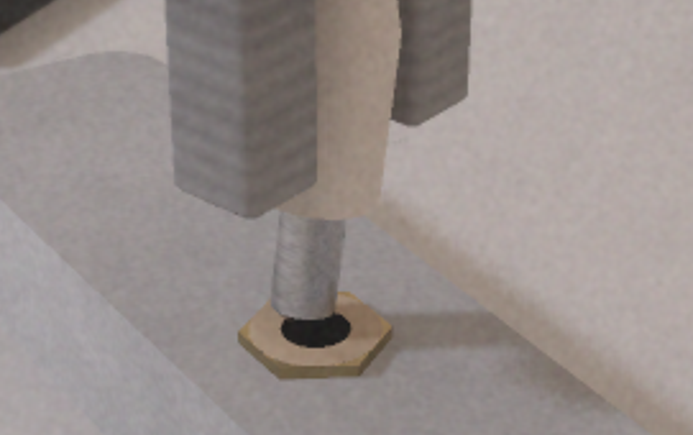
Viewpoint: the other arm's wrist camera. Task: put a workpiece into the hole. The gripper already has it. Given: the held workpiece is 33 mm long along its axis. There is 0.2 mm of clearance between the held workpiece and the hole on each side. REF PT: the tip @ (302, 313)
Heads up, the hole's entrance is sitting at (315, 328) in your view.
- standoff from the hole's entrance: 0.9 mm
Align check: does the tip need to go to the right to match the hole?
yes
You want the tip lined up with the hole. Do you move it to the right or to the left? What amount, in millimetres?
right, 1.1 mm
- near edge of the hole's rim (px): (316, 348)
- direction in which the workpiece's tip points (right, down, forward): [-0.18, 0.90, 0.41]
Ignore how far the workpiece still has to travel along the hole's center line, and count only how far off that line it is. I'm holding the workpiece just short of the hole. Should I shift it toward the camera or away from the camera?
I should shift it toward the camera.
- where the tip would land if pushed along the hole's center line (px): (302, 322)
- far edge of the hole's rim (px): (315, 309)
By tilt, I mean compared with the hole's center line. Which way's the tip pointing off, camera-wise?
Toward the camera.
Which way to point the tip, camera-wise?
Away from the camera.
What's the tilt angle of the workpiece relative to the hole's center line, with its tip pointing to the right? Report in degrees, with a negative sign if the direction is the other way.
-6
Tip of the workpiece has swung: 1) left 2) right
1
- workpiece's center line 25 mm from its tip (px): (334, 30)
